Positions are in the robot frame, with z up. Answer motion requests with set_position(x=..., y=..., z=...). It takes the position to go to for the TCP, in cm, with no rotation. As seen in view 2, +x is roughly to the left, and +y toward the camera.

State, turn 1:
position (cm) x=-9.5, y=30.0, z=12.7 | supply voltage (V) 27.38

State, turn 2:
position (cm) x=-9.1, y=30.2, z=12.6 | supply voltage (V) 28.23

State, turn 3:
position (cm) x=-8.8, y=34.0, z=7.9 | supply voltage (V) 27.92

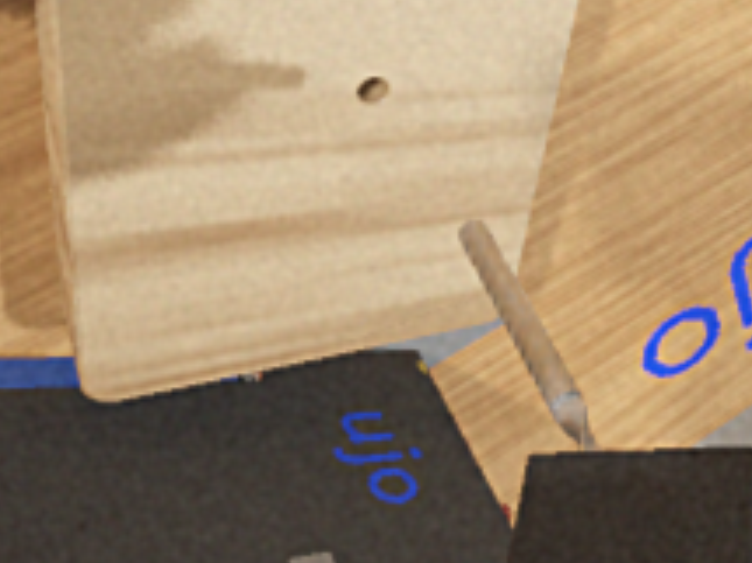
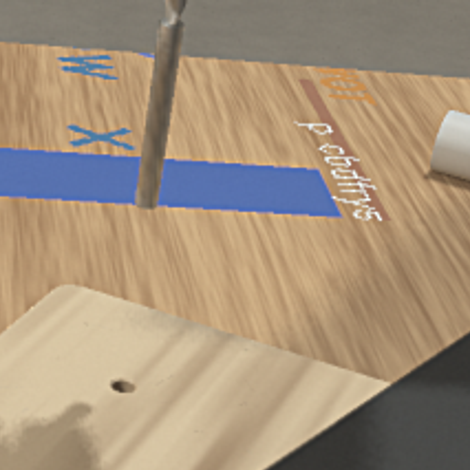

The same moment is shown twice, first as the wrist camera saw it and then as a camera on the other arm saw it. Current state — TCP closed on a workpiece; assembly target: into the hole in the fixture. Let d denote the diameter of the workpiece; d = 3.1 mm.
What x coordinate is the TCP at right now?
-8.8 cm
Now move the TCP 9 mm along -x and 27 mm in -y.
set_position(x=-9.7, y=31.3, z=7.9)
